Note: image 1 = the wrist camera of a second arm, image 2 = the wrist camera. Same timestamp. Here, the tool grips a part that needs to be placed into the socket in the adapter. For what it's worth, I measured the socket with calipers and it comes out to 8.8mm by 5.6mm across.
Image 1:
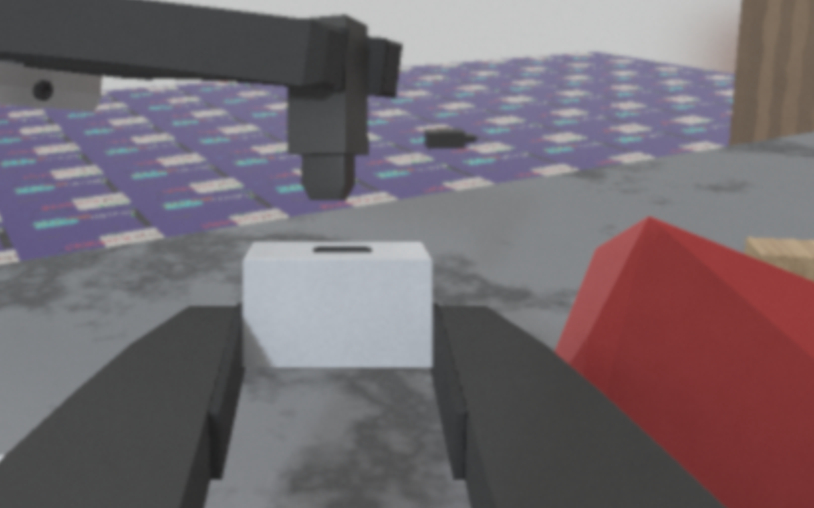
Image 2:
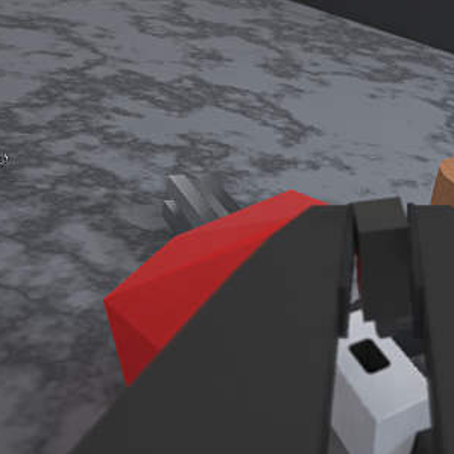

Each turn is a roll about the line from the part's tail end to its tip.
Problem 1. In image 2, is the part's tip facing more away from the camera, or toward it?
away
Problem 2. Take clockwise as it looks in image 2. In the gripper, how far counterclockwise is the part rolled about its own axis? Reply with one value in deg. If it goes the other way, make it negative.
9
